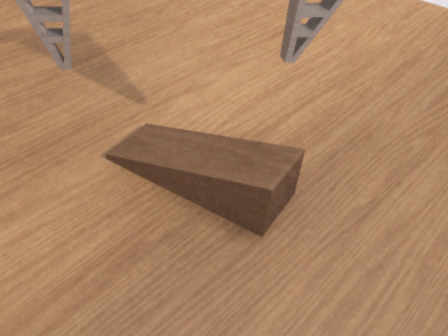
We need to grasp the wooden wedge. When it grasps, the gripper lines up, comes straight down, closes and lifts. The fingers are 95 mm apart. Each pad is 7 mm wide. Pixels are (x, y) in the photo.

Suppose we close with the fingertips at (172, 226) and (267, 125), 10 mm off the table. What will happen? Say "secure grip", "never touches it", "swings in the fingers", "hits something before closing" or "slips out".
secure grip
